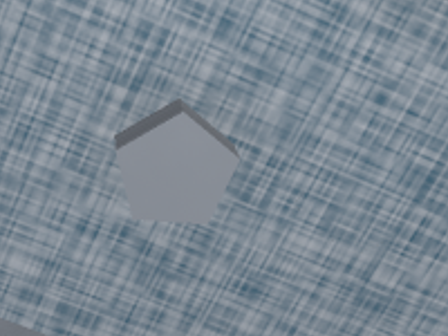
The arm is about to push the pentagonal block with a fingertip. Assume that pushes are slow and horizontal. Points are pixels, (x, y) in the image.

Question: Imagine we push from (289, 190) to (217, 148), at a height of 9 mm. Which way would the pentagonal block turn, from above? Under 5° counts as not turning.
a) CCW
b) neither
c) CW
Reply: a
